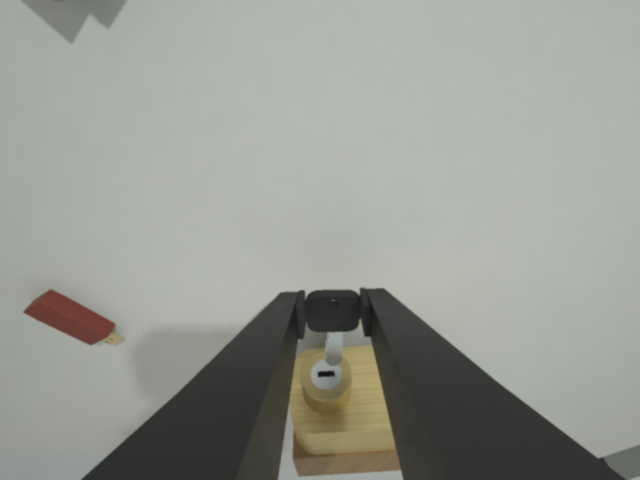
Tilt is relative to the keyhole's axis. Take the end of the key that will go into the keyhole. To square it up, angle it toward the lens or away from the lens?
Away from the lens
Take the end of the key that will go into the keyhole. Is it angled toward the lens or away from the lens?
Toward the lens
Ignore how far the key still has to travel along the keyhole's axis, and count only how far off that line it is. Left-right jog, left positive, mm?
3.1 mm
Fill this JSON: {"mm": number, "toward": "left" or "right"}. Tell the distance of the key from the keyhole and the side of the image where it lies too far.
{"mm": 3.1, "toward": "right"}
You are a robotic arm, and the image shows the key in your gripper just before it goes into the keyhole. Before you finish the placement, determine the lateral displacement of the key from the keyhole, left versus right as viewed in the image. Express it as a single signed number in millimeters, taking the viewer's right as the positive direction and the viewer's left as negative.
+3.1 mm
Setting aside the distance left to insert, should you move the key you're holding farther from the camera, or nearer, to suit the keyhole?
Nearer
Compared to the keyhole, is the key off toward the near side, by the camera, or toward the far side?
Toward the far side, 1.9 mm.
